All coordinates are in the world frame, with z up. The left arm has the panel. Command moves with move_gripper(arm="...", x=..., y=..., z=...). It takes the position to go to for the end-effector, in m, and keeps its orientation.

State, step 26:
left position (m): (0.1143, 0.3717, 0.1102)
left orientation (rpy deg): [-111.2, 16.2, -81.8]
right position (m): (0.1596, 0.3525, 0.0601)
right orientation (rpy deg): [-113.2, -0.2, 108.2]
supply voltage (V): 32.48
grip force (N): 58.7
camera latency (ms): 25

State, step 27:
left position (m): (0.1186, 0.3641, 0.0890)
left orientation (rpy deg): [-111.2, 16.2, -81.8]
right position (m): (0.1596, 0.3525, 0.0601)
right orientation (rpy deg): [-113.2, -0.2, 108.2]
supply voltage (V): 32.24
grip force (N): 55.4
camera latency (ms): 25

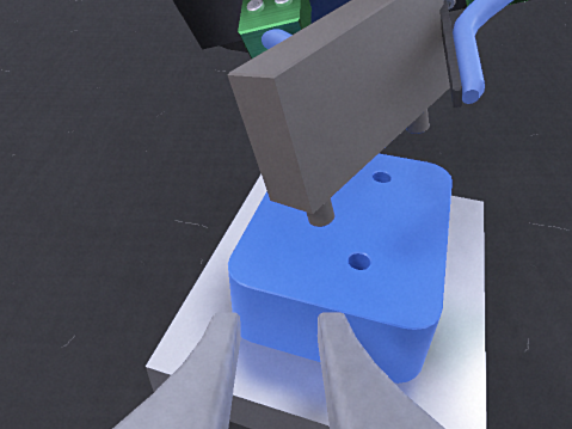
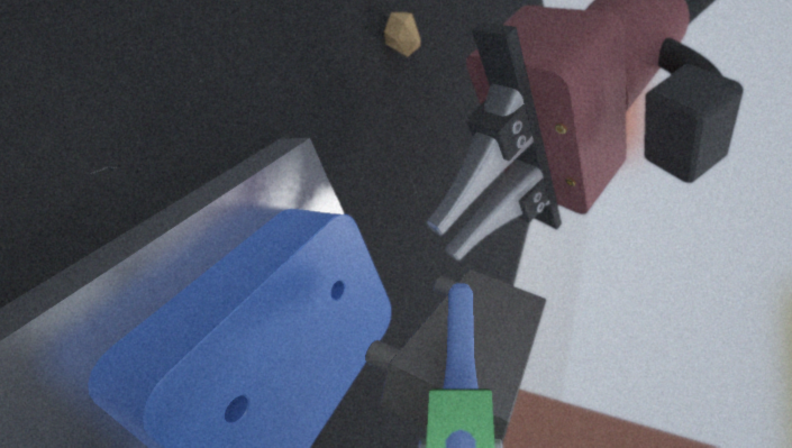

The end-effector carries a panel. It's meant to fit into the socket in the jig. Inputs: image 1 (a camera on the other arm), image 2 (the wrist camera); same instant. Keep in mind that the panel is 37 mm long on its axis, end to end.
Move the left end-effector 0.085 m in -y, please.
move_gripper(arm="left", x=0.1186, y=0.2791, z=0.0890)
